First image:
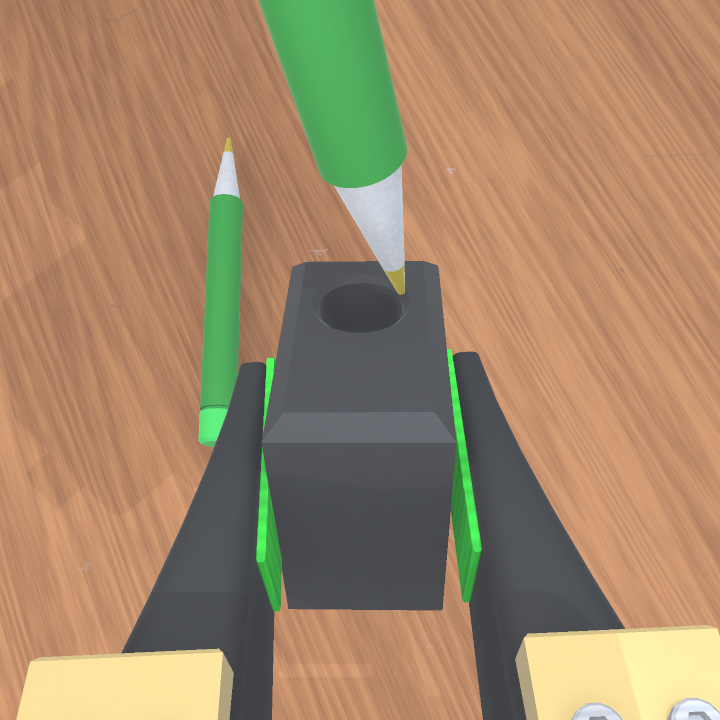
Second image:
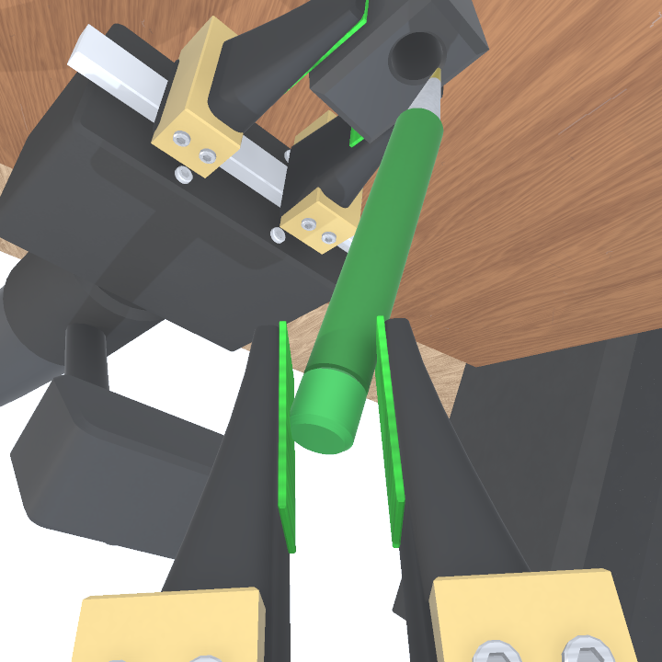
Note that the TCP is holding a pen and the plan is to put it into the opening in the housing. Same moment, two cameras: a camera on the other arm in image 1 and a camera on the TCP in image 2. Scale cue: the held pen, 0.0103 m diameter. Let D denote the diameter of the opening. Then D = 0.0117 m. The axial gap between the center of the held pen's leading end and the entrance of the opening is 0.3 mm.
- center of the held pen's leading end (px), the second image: [438, 69]
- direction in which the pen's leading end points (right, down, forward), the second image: [0.27, -0.76, 0.59]
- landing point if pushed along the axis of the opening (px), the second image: [438, 69]
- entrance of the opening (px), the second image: [417, 58]
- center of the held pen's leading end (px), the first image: [401, 291]
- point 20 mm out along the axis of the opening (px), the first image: [356, 163]
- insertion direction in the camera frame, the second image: [-0.04, -0.78, 0.63]
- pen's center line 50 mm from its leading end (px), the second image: [391, 212]
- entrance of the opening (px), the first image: [360, 302]
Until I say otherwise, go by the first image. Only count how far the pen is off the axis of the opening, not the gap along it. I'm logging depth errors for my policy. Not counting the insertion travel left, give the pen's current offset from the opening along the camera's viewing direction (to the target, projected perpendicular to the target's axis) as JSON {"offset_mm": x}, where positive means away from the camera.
{"offset_mm": 1.9}
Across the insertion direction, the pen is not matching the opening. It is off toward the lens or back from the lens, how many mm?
Back from the lens, 1.9 mm.
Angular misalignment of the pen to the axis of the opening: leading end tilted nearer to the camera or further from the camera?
further
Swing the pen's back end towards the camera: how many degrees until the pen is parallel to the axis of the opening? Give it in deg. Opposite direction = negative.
-13.8
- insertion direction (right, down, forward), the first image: [0.03, 0.77, 0.64]
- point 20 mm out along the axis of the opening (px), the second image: [428, 109]
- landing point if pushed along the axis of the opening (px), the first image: [401, 293]
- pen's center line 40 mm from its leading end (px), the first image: [322, 17]
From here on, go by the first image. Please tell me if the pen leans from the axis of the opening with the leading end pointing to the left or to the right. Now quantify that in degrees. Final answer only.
right, 11.7 degrees
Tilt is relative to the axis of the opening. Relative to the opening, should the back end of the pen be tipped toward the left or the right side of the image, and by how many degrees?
Toward the right side, 11.7 degrees
